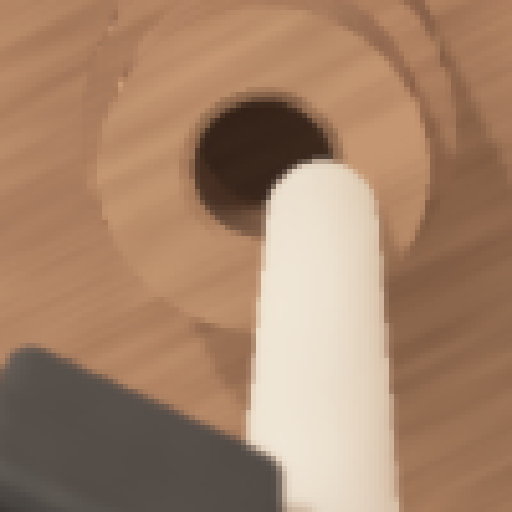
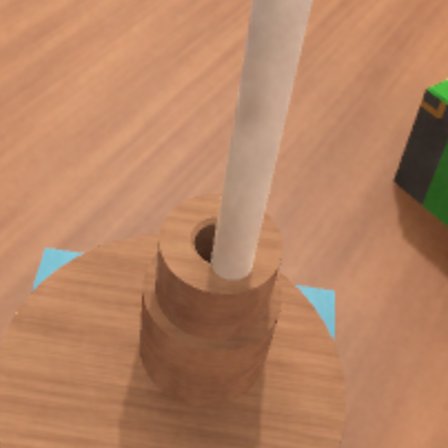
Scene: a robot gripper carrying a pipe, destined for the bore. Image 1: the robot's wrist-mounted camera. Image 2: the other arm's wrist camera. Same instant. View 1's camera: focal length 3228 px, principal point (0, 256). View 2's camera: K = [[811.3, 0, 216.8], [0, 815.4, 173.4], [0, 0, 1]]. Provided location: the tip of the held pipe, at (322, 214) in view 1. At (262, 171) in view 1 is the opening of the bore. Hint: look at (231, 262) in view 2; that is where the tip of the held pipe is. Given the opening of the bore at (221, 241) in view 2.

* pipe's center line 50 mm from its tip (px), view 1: (320, 450)
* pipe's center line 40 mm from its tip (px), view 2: (271, 54)
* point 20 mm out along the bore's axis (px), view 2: (237, 151)
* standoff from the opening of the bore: 0.2 mm
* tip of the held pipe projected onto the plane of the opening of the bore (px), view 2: (231, 263)
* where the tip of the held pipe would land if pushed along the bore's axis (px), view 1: (322, 214)
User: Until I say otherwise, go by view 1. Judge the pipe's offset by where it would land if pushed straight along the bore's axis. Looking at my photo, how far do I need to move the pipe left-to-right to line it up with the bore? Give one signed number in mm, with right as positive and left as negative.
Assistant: -3.5 mm
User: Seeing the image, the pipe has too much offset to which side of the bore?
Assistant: The right
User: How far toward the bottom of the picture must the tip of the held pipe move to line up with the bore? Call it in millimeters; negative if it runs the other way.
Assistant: -2.5
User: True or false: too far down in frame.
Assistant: True
